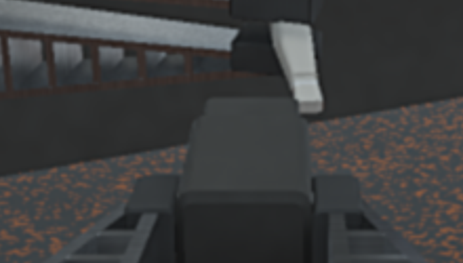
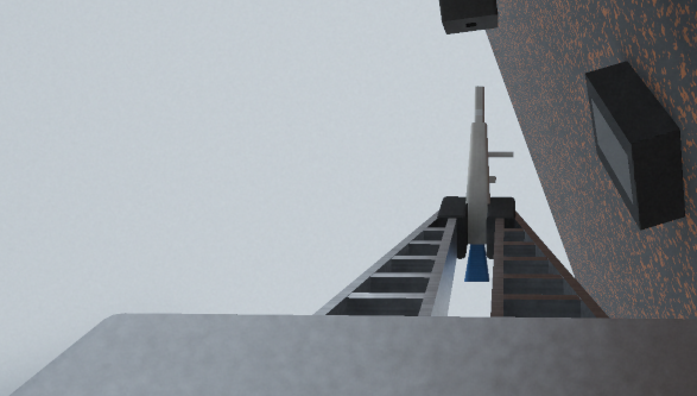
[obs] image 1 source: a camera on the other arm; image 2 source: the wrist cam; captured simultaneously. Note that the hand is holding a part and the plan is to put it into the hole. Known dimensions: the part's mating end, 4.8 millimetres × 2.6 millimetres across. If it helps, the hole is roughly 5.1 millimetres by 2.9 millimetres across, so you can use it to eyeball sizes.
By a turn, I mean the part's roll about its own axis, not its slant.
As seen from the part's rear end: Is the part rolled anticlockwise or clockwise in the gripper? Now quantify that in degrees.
0 degrees
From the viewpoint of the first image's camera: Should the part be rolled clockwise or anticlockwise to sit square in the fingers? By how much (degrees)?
0 degrees
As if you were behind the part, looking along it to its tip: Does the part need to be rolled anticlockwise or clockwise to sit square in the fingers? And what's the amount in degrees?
0 degrees
